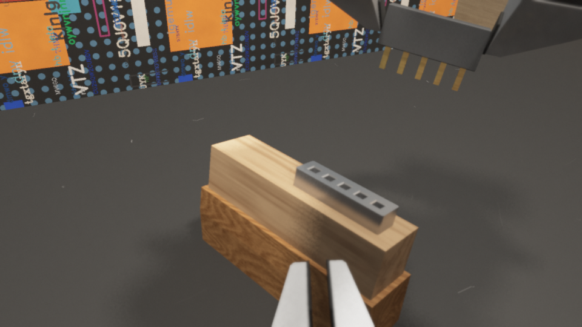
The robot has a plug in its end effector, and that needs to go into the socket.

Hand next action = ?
Swing the plug's rear end 4° left, pivoting on its leading end. Roll it 22° clockwise, as seen from its rear end. Shift the plug 17.6 mm left and 40.0 mm to the near side. Then push it straight in.
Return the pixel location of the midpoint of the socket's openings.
[345, 186]
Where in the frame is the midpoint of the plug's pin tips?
[417, 78]
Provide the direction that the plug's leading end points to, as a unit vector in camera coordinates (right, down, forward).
[-0.21, 0.87, 0.45]
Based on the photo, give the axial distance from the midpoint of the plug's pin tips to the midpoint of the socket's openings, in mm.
38.3
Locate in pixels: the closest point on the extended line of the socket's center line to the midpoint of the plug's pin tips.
[366, 95]
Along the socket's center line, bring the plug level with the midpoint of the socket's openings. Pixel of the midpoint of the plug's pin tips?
[395, 157]
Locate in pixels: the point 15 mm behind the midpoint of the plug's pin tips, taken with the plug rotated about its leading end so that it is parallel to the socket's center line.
[427, 43]
